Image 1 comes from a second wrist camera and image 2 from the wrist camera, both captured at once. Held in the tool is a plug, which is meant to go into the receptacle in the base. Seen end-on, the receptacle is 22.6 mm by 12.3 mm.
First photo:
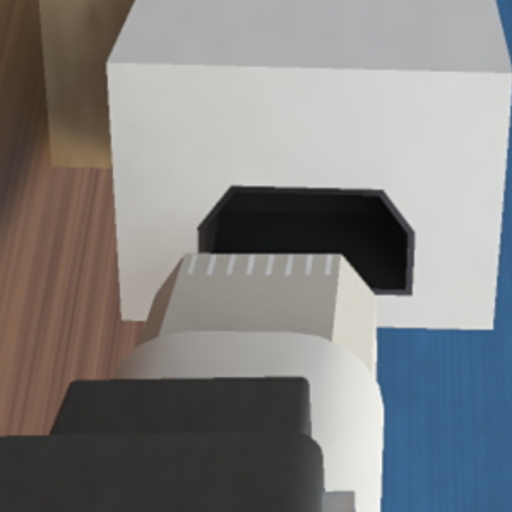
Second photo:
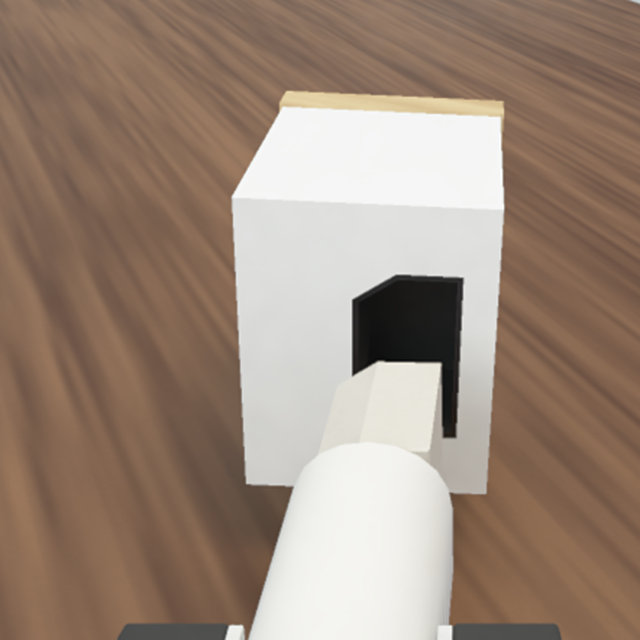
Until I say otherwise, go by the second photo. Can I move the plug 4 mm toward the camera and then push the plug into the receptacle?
No. Tilt the plug's back end 2° toward the camera, pivoting on its tip. Turn it 3° clockwise, as seen from its back end. Then make that move, and slide it straight in.
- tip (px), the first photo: (265, 303)
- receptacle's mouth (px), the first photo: (306, 241)
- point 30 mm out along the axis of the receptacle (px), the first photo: (290, 430)
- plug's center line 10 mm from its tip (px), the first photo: (253, 365)
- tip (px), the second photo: (391, 440)
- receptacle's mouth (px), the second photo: (406, 358)
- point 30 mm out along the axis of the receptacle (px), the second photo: (386, 513)
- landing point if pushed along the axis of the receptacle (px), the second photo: (399, 381)
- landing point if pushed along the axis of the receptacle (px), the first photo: (274, 234)
